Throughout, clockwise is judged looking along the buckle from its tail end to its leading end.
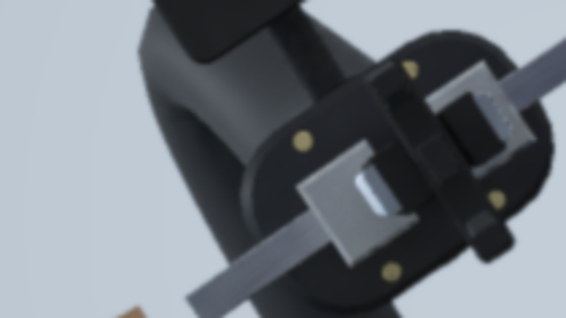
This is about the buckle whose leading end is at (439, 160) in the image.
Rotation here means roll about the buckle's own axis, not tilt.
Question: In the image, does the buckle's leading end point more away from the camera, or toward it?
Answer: Toward
